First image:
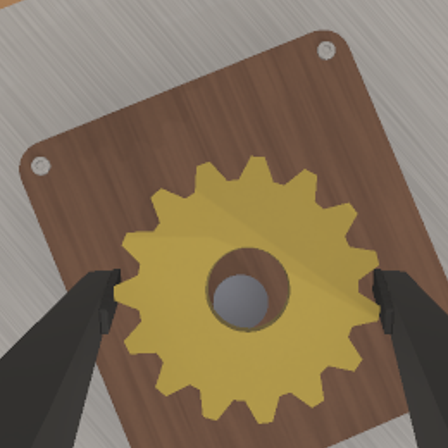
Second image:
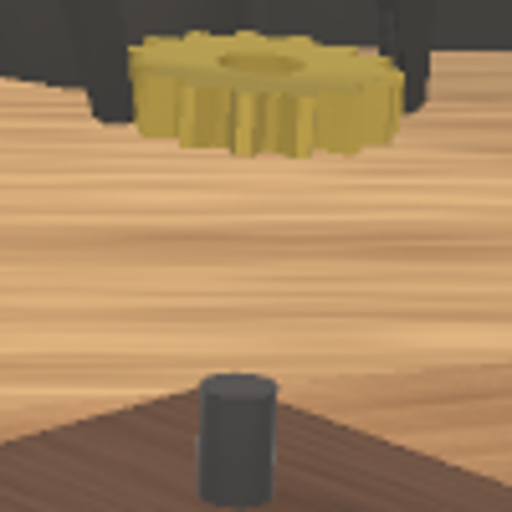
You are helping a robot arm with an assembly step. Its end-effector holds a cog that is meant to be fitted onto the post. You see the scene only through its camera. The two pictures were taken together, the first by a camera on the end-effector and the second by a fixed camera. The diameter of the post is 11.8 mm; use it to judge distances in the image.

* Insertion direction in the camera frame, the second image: [-0.02, 0.97, 0.23]
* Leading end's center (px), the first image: [248, 287]

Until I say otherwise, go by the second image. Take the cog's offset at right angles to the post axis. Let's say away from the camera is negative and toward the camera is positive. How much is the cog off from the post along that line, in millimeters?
+3.3 mm

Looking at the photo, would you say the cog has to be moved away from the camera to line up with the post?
Yes
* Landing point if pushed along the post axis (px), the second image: [247, 392]

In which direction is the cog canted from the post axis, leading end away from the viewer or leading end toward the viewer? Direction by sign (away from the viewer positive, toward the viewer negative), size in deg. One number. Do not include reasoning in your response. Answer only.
-1.9
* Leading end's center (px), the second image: [257, 123]
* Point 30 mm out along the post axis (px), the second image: [245, 194]
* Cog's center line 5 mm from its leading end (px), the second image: [259, 90]
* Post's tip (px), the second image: [239, 385]
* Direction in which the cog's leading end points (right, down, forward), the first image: [0.00, 0.03, 1.00]
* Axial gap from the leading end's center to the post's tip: 0.0420 m
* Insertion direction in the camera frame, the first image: [-0.04, 0.05, 1.00]
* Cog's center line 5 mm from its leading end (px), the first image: [247, 288]
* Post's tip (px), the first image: [240, 302]
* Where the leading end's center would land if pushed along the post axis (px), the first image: [240, 285]
